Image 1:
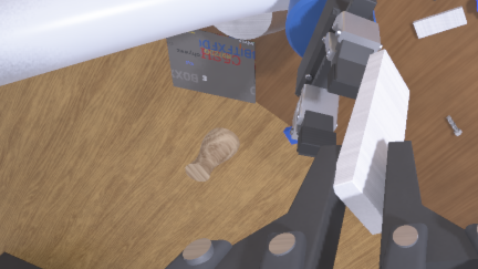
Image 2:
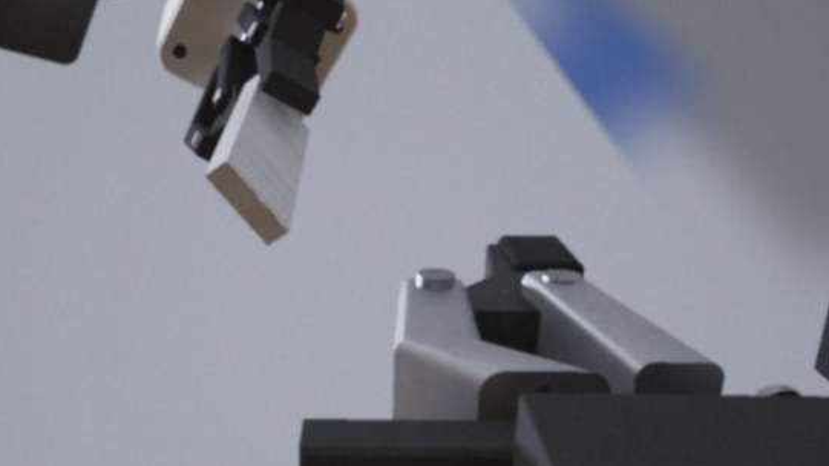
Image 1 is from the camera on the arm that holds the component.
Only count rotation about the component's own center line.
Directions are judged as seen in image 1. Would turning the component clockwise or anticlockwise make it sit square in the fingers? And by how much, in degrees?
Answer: clockwise, 22.1 degrees
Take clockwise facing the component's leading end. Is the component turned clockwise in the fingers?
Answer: yes
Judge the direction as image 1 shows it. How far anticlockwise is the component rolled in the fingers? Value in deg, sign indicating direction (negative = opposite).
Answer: 22.1
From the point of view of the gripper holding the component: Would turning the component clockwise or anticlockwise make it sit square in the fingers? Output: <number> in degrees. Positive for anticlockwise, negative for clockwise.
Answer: -22.1
